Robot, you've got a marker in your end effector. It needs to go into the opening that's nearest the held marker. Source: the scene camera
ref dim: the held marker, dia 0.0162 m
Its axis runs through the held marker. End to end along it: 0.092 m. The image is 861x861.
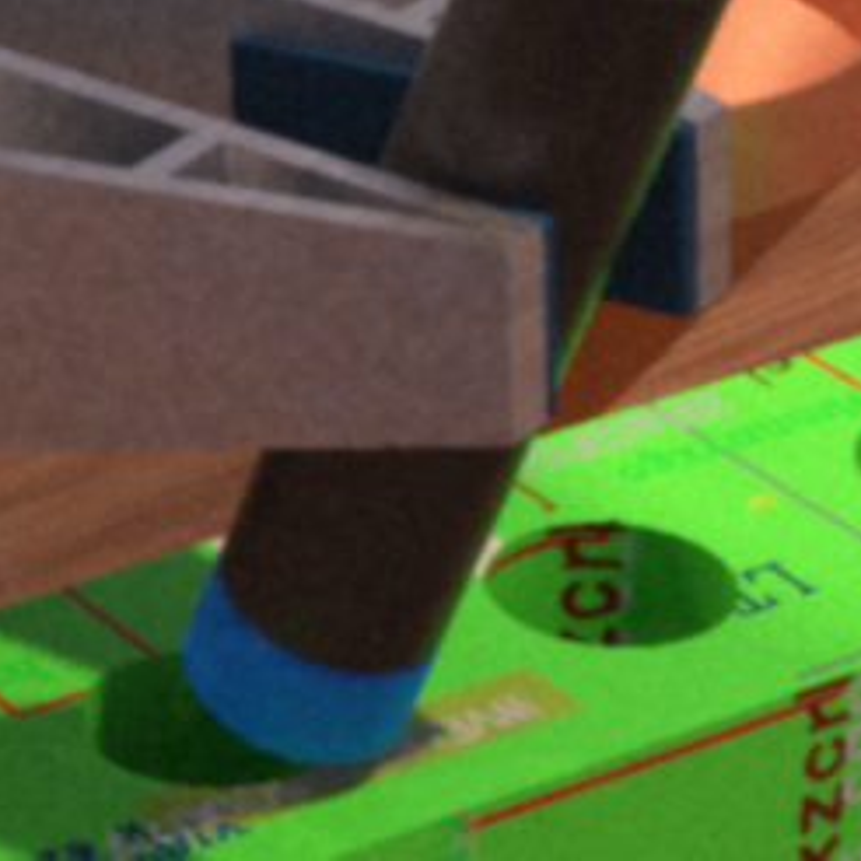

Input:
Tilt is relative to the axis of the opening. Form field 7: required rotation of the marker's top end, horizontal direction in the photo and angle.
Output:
Left, 16°
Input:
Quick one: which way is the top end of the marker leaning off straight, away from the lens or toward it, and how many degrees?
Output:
Toward the lens, 11°
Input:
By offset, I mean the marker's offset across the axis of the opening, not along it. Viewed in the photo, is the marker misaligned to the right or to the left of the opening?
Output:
Right
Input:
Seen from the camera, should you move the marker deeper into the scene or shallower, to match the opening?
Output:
Deeper
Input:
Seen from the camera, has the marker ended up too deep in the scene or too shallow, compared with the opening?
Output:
Too shallow
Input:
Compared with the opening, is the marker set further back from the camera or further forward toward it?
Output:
Further forward
